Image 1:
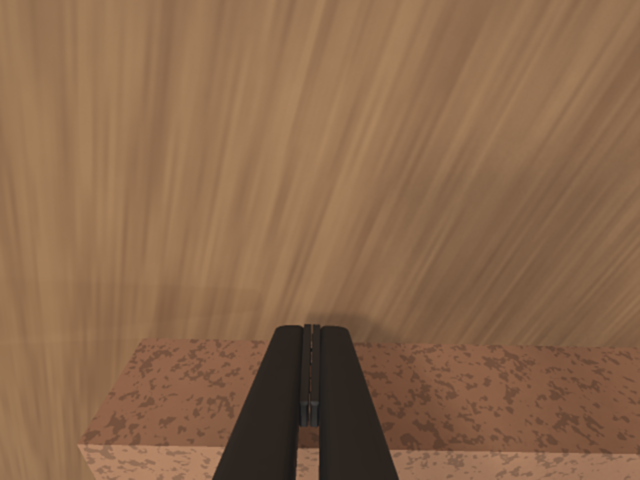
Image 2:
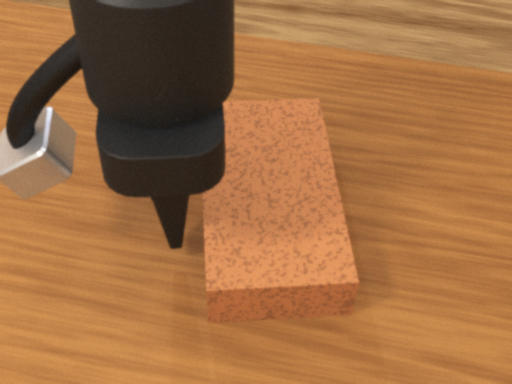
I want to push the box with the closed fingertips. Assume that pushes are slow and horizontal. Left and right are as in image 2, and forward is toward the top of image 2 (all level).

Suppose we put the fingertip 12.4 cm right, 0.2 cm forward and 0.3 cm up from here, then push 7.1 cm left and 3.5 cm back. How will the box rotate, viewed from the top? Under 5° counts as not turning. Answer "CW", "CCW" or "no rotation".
CW
